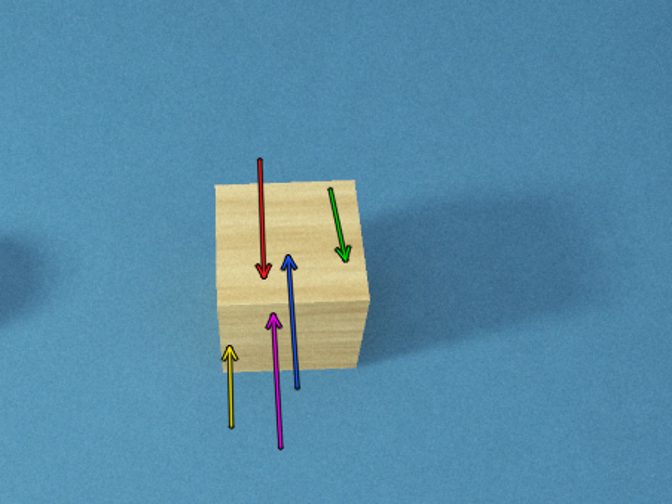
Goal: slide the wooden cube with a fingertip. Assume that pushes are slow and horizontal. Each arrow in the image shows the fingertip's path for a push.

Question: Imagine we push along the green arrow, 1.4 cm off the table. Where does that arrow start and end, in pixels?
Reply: From (330, 189) to (345, 259)

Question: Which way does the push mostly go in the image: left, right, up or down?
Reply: down

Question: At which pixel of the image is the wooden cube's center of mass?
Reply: (287, 278)

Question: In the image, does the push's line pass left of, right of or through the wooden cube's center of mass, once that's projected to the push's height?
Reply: Right of it

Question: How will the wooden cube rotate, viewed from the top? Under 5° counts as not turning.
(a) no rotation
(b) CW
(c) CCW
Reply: b
